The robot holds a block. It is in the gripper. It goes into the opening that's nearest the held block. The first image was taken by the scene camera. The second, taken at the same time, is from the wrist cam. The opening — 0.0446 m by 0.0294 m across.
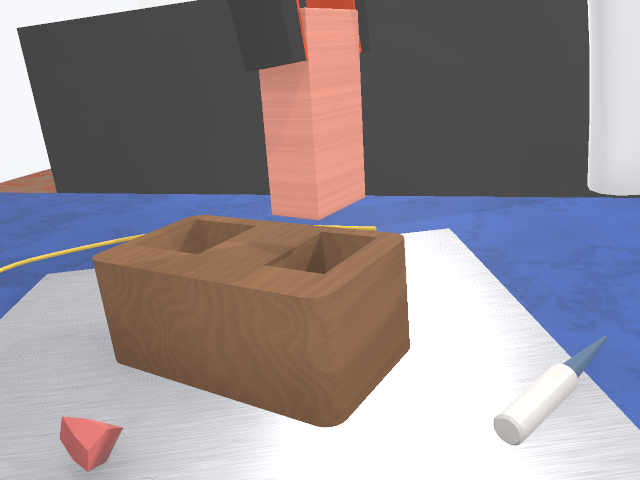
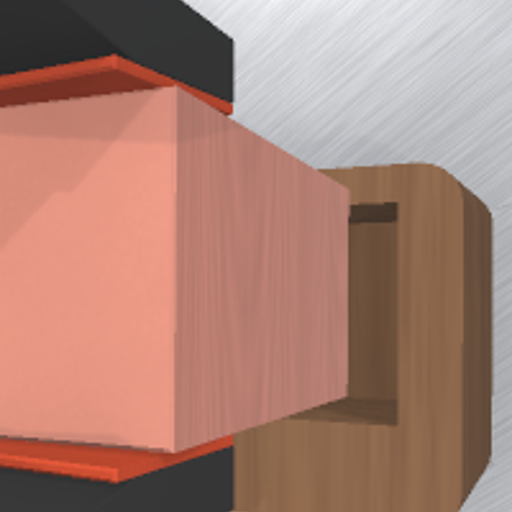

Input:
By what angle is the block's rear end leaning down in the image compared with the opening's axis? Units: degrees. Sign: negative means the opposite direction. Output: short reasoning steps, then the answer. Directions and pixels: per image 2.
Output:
Tip at [289, 293]
50 mm back along its center line: [180, 281]
If it were straight, that would be at [172, 291]
The difference has a component of 9.5 px up in the image
At about 7.33 px/mm, that's 9.5 / 7.33 = 1.3 mm
Its rear end leans asin(1.3 / 50) = 1° that way, so its tip points down in the image
So: -1
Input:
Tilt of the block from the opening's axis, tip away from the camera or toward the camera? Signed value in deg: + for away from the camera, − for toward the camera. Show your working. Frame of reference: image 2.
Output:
Tip at [289, 293]
50 mm back along its center line: [180, 281]
If it were straight, that would be at [172, 291]
The difference has a component of 8.0 px toward the camera
At about 6.6 px/mm, that's 8.0 / 6.6 = 1.2 mm
Its rear end leans asin(1.2 / 50) = 1° that way, so its tip points away from the camera
So: 1
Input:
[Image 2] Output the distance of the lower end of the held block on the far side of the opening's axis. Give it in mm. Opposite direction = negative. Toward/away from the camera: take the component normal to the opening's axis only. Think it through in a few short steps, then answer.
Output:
Image 2: tip at [289, 293], opening at [325, 313]
Image 1: tip at [320, 206], opening at [322, 250]
Let g be the gap along the axis, d the offset away from image 2's camera, and s the offset downward in image 2
s ≈ -4.3 mm
In image 2 it looks 6.5 mm out along the axis: 0.28 g + 0.96 d + 0.04 s = 6.5
In image 1 it looks 18.7 mm out along the axis: 0.94 g + 0.18 d - 0.28 s = 18.7
Solving: g = 18.3 mm, d = 1.6 mm
So: 1.6
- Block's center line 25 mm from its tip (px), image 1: [316, 147]
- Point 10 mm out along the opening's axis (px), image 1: [320, 228]
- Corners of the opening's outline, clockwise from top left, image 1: [263, 265], [321, 231], [377, 237], [324, 274]
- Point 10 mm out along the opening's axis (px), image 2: [311, 314]
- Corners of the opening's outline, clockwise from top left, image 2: [258, 209], [398, 202], [397, 426], [258, 416]
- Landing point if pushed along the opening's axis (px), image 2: [317, 293]
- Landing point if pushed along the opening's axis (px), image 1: [324, 247]
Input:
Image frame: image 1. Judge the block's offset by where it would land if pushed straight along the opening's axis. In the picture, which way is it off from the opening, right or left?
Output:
right
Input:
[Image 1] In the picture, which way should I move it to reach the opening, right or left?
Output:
left
